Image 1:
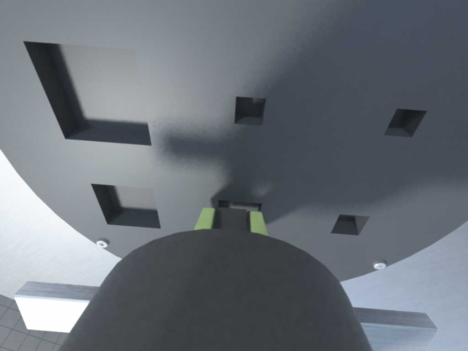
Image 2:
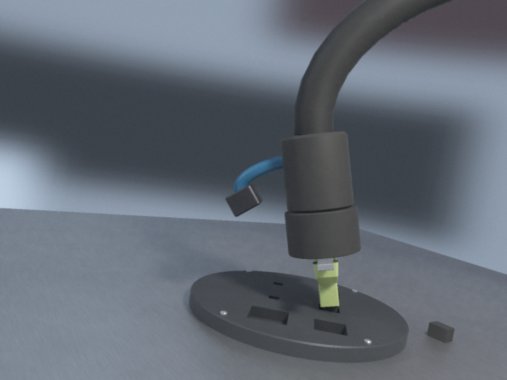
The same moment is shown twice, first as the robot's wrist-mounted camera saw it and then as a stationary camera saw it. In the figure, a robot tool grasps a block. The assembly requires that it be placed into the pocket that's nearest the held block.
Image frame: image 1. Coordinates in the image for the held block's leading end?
(231, 217)
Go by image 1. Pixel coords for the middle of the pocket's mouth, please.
(238, 216)
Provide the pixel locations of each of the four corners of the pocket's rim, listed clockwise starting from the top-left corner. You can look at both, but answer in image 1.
(218, 199), (262, 203), (256, 231), (217, 228)
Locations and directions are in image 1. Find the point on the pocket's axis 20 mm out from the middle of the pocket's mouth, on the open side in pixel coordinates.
(237, 248)
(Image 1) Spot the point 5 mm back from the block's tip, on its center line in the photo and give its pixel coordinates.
(231, 224)
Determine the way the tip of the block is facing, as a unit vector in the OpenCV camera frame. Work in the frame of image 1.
[0.05, -0.61, 0.79]
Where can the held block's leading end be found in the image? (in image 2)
(329, 309)
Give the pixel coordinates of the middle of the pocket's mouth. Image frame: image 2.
(329, 308)
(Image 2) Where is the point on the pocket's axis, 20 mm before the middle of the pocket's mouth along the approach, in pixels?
(332, 290)
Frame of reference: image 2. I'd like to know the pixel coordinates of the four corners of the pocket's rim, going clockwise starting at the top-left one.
(318, 303), (339, 307), (339, 313), (318, 309)
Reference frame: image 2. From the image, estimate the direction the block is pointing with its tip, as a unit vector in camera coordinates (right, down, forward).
[-0.15, 0.99, 0.08]
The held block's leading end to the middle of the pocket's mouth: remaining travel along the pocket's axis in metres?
0.0002 m
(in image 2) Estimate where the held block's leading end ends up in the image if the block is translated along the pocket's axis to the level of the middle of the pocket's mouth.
(329, 309)
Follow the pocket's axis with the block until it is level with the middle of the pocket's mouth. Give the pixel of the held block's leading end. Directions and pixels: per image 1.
(232, 216)
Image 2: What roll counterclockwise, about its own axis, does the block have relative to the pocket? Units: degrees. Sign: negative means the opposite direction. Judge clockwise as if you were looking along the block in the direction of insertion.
0.0
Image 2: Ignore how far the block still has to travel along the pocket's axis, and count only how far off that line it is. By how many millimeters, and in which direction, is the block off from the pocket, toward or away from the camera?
3.5 mm toward the camera
